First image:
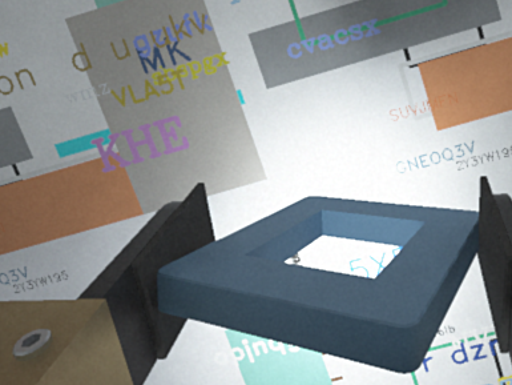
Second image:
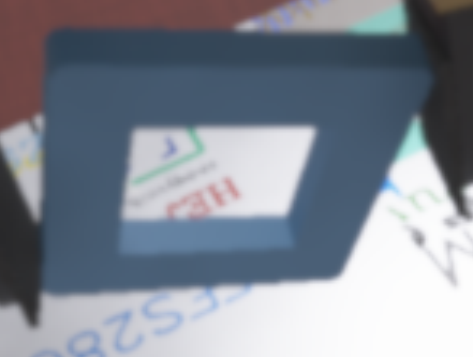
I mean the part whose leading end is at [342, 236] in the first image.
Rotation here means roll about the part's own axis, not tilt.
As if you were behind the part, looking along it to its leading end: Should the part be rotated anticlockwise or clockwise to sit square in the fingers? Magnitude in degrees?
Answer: Clockwise, 21 degrees
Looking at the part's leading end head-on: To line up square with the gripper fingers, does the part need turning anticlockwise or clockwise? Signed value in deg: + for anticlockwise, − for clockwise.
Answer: 21
